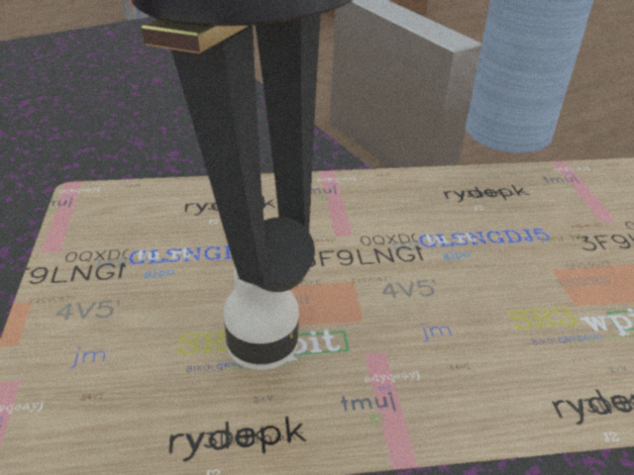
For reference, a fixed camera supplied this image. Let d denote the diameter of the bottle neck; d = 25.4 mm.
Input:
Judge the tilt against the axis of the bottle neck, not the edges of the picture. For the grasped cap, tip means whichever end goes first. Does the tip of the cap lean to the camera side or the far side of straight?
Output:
It leans to the far side, by 34°.
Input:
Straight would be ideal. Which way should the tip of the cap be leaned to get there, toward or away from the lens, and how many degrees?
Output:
Toward the lens, 34°
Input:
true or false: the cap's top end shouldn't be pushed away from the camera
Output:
false
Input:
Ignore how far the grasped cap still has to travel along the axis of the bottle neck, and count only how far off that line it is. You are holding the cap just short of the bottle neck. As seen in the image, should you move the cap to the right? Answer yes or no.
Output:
No
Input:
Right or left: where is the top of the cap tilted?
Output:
right
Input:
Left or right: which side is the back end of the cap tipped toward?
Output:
Right
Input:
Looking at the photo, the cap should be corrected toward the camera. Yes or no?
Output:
No
